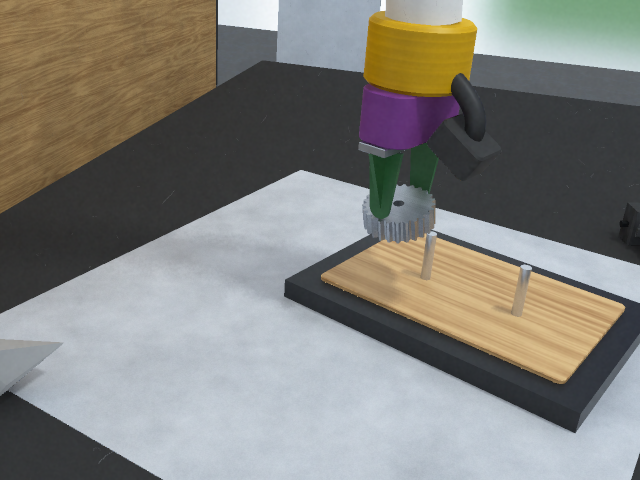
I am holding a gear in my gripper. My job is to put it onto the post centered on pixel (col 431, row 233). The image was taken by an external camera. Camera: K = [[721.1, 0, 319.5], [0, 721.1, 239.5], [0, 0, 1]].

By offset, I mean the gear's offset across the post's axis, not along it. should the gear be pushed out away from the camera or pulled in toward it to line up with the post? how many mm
pushed out away from the camera, 14 mm
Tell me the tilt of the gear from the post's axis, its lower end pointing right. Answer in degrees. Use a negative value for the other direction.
7
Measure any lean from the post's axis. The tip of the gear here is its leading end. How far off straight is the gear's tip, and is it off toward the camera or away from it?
11°, away from the camera
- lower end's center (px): (399,222)
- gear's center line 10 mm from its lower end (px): (399,211)
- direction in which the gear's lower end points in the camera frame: [0.09, 0.81, 0.58]
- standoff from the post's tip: 12 mm
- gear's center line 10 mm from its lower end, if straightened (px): (400,210)
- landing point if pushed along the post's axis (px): (397,236)
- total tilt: 13 deg
